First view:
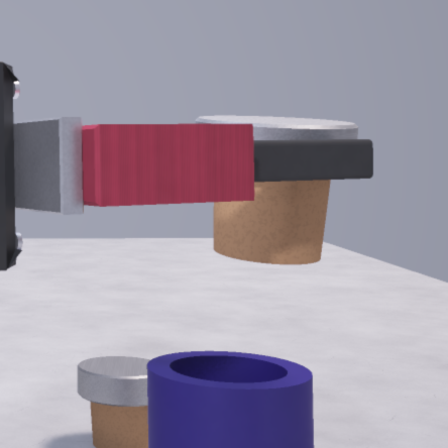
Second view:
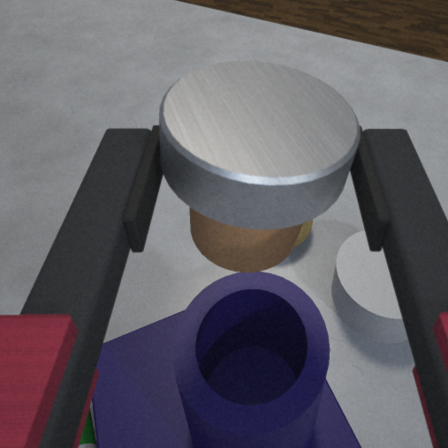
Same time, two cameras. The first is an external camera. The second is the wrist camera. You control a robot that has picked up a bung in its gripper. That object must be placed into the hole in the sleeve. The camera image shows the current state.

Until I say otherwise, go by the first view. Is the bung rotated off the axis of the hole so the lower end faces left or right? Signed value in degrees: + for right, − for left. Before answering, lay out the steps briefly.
Lower end at (266, 253)
30 mm back along its center line: (271, 159)
If it were straight, that would be at (264, 158)
The difference has a component of 7.5 px right
At about 3.4 px/mm, that's 7.5 / 3.4 = 2.2 mm
Its back end leans asin(2.2 / 30) = 4° that way, so its lower end points left
Answer: -4
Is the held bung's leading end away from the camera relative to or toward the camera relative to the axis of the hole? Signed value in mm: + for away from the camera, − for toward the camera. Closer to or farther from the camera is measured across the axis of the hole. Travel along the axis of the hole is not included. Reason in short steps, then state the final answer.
The first view: lower end at (266, 253), hole at (227, 368)
The second view: lower end at (244, 224), hole at (251, 340)
Let g be the gap along the axis, d the offset away from the first view's camera, and s the offset to the right in the first view
s ≈ 12.0 mm
In the first view it looks 36.1 mm out along the axis: 0.97 g + 0.23 d = 36.1
In the second view it looks -1.6 mm across the axis (right is positive): -0.76 d + 0.65 s = -1.6
Solving: g = 34.3 mm, d = 12.4 mm
Answer: 12.4
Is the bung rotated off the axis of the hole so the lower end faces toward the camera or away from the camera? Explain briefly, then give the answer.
If it were straight, the bung would be seen about 84° from end-on
It's seen about 79° from end-on
Its back end leans 84 - 79 = 5° toward the camera, so its lower end points away from the camera
Answer: away
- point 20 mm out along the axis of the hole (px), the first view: (226, 303)
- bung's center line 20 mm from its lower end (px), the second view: (252, 176)
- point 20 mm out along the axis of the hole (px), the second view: (251, 306)
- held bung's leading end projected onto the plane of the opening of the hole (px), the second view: (246, 288)
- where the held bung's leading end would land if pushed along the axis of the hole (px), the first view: (268, 361)
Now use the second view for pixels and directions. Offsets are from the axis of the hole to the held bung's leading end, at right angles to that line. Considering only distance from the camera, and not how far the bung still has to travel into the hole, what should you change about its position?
Move it closer to the camera
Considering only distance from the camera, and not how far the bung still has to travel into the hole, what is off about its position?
It is too far from the camera
